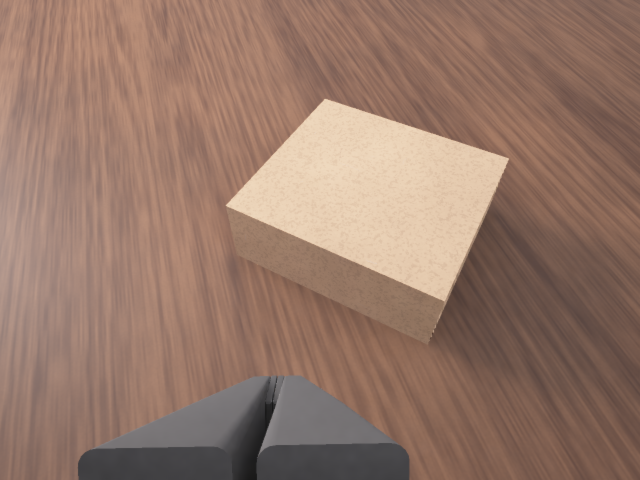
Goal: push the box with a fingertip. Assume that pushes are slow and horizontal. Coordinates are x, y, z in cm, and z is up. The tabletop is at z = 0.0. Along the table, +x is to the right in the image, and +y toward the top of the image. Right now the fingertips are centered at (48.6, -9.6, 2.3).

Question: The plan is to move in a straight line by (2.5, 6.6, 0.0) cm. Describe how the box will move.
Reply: It slides along with almost no turn.

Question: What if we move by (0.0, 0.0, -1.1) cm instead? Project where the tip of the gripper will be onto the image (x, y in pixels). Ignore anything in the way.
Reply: (281, 419)

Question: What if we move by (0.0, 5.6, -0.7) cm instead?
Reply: (289, 247)

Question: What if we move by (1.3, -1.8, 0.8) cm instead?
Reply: (331, 476)
